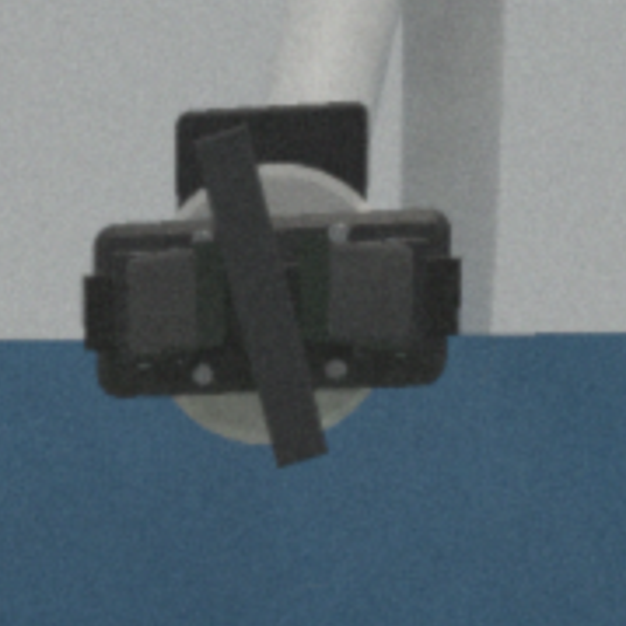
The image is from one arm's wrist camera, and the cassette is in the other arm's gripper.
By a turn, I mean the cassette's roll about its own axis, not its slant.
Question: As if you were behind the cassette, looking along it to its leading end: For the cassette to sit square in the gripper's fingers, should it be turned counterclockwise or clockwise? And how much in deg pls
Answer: counterclockwise, 15°
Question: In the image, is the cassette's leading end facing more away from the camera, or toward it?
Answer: toward
